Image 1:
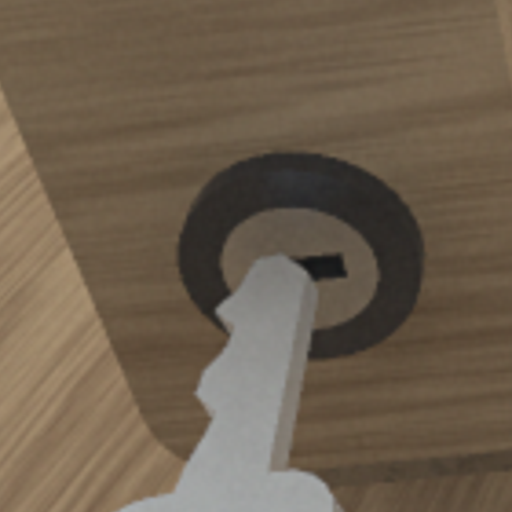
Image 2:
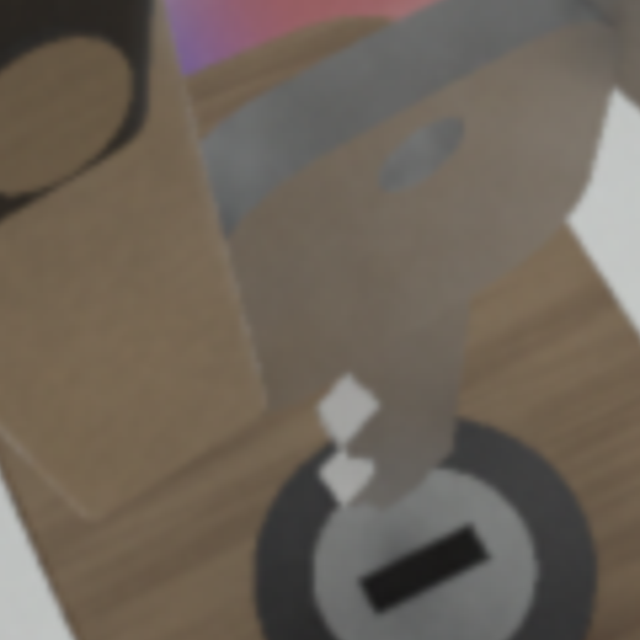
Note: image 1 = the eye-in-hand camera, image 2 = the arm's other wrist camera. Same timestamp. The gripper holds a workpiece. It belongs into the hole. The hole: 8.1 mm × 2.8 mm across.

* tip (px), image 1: (274, 267)
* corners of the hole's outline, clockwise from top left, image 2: (355, 579), (471, 522), (492, 559), (376, 617)
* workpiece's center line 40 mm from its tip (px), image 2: (396, 117)
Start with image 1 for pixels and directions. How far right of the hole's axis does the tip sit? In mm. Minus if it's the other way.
-2.1
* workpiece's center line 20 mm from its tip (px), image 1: (232, 455)
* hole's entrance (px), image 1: (300, 269)
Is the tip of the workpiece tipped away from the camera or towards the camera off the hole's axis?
towards
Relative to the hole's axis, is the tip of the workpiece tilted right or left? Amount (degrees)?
left, 3°
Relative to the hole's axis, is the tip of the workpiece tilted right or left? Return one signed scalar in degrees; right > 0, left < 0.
-3
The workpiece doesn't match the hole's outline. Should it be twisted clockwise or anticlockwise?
clockwise
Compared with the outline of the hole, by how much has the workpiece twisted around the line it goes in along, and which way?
Anticlockwise, 8°.
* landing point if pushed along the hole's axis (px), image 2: (389, 517)
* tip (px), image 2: (386, 486)
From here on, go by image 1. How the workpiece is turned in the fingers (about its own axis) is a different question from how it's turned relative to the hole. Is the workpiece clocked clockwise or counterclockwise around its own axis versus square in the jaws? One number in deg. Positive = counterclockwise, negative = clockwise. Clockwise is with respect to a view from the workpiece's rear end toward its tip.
0
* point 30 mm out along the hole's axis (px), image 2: (410, 322)
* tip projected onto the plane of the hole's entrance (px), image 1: (284, 233)
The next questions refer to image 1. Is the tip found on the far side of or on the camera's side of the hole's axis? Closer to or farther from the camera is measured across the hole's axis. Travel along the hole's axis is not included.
camera's side
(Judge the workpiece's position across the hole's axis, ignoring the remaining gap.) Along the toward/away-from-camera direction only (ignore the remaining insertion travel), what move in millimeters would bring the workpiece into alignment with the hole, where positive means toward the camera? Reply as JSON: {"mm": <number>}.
{"mm": -3.5}
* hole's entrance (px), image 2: (424, 569)
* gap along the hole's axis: 4.7 mm
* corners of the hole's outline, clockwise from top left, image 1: (251, 262), (341, 252), (348, 277), (259, 286)
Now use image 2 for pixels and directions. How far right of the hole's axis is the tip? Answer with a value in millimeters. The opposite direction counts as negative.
-1.9
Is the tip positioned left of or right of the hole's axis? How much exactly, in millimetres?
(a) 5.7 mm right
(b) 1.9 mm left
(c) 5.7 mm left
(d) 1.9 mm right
b
